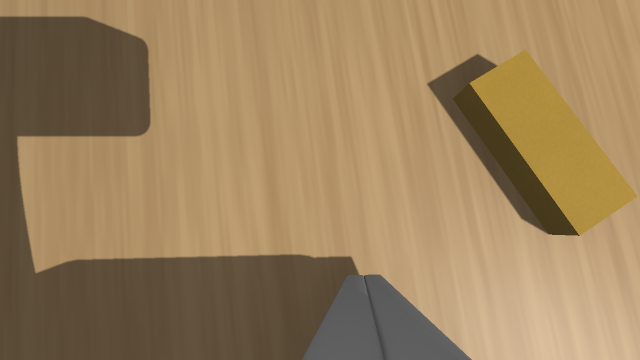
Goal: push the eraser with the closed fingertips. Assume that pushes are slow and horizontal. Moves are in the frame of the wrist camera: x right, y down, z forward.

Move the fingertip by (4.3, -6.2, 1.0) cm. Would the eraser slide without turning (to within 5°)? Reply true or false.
false

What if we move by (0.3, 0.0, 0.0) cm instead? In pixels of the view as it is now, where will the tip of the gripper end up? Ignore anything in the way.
(373, 286)

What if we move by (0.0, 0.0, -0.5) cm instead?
(365, 293)
